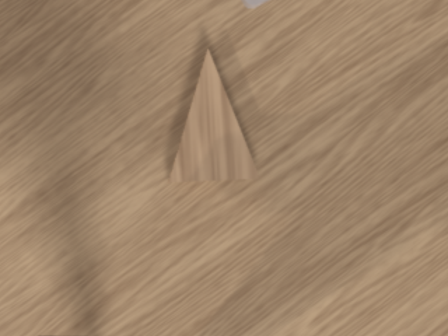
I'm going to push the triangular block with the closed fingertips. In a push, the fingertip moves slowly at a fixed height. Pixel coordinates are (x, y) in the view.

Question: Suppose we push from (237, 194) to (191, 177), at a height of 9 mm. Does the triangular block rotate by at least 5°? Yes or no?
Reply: Yes
